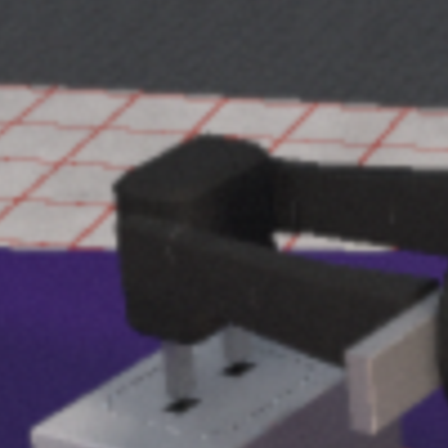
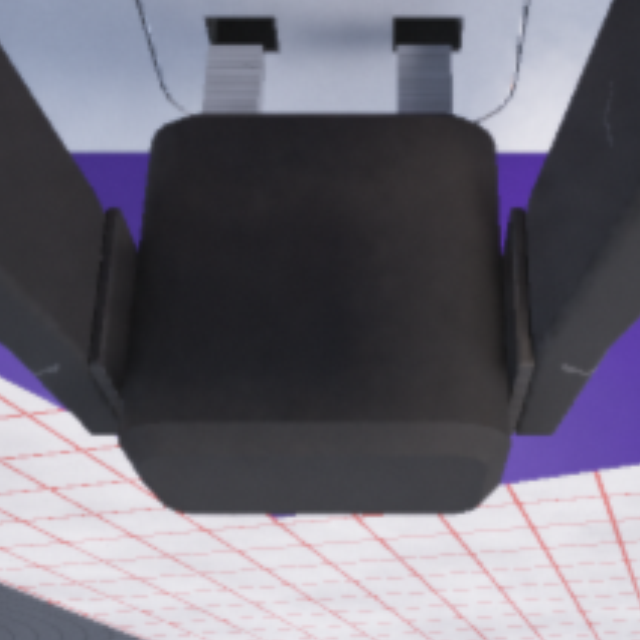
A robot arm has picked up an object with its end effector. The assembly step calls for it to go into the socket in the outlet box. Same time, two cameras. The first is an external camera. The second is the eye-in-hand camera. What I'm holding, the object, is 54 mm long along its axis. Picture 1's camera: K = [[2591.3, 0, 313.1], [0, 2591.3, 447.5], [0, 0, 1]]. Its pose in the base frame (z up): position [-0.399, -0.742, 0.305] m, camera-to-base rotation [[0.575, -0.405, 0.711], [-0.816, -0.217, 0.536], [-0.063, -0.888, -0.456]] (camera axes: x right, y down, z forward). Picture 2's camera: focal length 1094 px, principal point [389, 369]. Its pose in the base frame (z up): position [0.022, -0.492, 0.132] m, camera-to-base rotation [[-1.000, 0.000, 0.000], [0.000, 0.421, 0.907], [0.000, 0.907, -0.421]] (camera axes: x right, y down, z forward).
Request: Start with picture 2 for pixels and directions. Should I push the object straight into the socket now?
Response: Yes. It's lined up and straight, so slide it straight in.
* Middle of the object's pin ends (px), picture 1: [210, 375]
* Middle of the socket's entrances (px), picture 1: [210, 386]
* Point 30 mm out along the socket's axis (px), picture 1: [199, 270]
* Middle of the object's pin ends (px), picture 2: [330, 53]
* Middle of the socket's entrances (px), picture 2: [335, 35]
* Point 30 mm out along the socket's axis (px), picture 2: [329, 250]
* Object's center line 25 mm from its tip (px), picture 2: [325, 233]
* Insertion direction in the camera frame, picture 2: [0.00, -0.91, 0.42]
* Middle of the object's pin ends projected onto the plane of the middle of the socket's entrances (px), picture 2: [331, 35]
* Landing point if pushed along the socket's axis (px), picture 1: [211, 386]

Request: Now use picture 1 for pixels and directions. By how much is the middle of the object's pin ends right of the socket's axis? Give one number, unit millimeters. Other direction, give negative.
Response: 0.3

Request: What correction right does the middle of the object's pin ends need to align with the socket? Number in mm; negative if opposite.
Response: -0.3
